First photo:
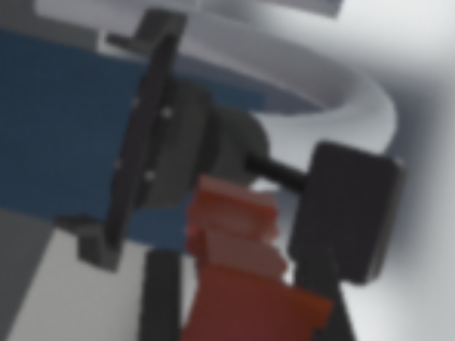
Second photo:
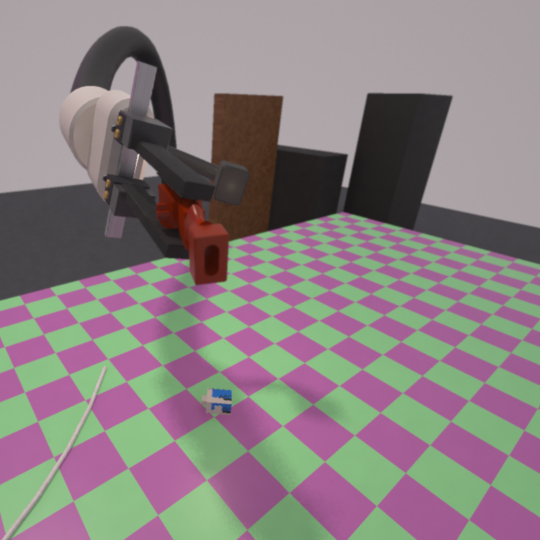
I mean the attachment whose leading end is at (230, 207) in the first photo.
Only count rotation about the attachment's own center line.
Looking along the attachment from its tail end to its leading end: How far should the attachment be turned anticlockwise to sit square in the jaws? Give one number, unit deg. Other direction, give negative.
+17
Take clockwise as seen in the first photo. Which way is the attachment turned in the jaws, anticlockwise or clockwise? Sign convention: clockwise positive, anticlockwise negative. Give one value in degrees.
+17
